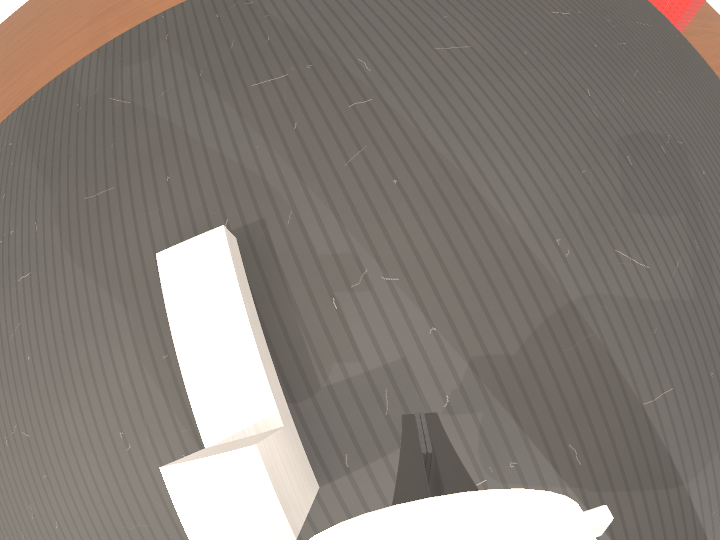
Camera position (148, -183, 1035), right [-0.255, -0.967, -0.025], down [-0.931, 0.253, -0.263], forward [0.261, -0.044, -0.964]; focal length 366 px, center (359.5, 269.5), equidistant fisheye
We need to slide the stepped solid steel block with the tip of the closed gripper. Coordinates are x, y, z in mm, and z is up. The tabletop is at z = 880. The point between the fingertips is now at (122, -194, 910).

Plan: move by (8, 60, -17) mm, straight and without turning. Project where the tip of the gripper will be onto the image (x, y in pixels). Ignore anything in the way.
(259, 438)

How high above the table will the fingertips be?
14 mm

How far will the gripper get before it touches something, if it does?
About 28 mm
